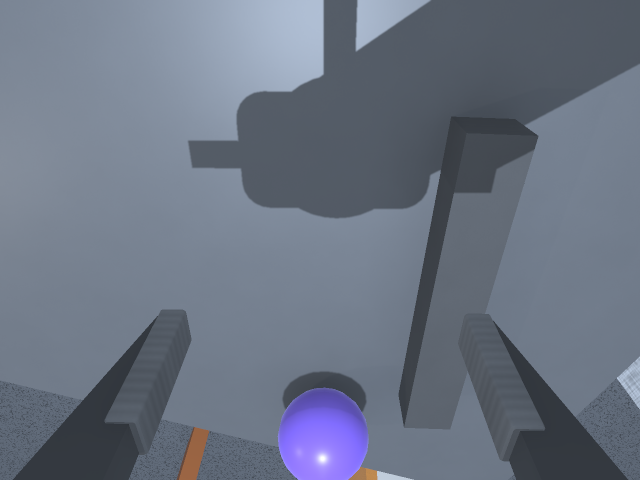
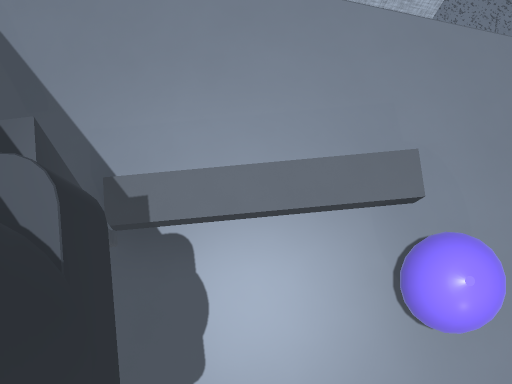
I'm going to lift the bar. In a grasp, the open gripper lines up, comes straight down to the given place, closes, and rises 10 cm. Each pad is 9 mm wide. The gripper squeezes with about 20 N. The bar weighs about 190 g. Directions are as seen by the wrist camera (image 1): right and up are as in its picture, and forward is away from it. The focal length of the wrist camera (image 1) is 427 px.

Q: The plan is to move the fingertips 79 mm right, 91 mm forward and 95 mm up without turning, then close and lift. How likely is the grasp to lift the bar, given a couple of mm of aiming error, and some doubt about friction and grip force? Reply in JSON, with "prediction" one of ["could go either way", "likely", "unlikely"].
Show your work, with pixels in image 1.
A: Open fingertips: [402, 99] and [558, 100]
Their height above the table: 5 mm
Way in: clear.
Between the pads: nothing. They close 5 mm to the side of it.
Answer: {"prediction": "unlikely"}

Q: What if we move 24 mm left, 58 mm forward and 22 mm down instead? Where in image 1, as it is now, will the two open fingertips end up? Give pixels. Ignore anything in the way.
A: [175, 349] and [359, 352]

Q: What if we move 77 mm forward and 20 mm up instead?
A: [239, 250] and [406, 252]
